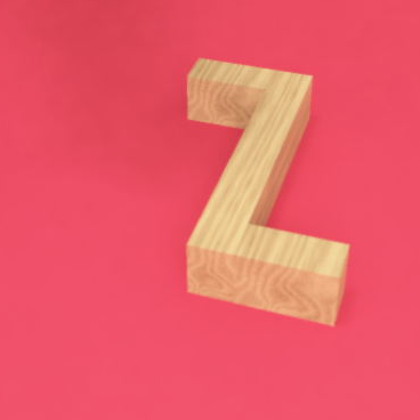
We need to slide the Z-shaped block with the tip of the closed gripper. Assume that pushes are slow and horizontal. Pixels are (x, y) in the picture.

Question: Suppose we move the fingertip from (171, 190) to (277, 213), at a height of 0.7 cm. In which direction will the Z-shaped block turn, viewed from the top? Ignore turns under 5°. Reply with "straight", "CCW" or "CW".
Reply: CCW
